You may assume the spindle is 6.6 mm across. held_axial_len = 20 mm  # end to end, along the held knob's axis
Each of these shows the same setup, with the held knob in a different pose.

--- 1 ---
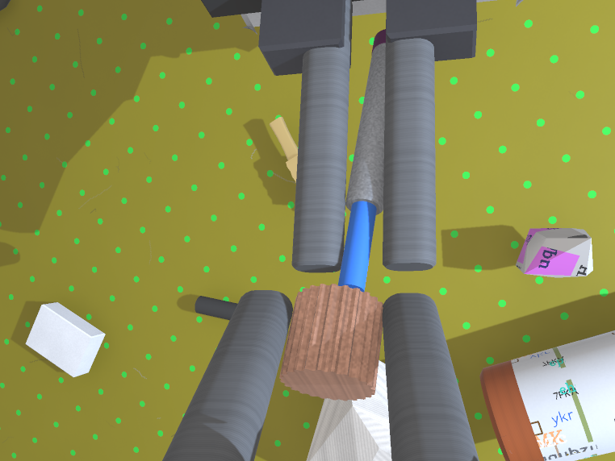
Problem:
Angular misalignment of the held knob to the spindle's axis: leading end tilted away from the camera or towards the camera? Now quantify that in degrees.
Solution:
Away, 5°

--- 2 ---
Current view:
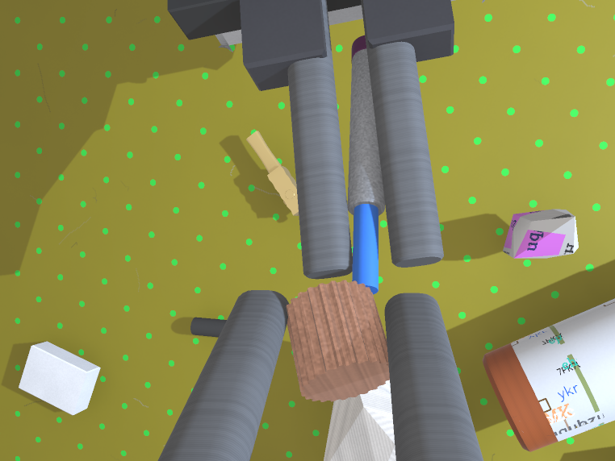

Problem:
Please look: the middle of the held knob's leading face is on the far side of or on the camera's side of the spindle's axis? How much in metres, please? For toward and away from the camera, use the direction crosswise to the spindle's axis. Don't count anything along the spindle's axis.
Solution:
Camera's side, 0.003 m

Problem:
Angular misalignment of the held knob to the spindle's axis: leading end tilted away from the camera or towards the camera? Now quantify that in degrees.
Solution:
Away, 8°
